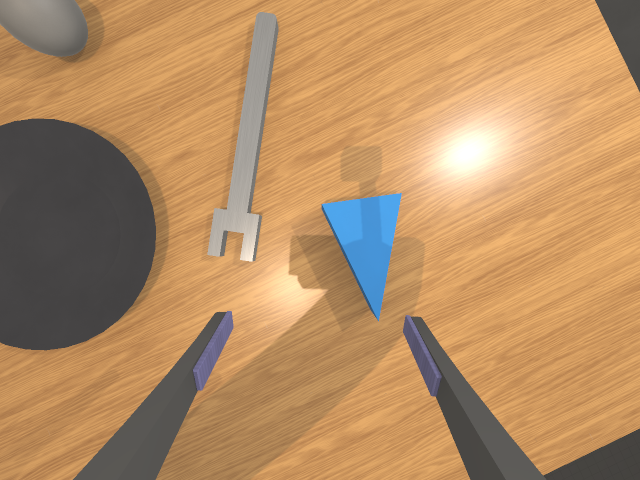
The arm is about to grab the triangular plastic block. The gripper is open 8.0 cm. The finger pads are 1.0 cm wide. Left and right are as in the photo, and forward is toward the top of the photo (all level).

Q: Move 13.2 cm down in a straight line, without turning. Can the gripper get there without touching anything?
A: No
